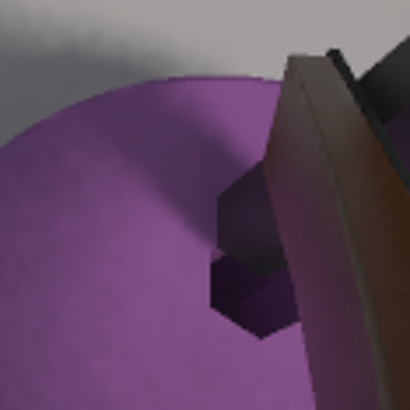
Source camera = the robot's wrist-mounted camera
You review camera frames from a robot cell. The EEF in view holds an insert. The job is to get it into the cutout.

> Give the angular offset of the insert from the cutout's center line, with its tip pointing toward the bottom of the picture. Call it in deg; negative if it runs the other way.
0
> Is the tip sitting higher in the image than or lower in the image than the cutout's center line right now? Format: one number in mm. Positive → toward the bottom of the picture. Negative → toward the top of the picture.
-5.6
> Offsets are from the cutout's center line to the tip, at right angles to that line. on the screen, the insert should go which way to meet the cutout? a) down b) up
a
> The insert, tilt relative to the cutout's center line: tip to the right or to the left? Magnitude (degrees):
0°
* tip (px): (261,226)
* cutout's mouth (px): (260,284)
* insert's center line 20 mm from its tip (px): (328,178)
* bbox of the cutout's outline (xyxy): [210, 231, 309, 337]
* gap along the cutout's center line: 1.5 mm
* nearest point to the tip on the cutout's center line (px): (264,281)
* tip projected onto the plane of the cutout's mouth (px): (257,229)
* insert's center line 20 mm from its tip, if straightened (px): (328,178)
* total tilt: 0°
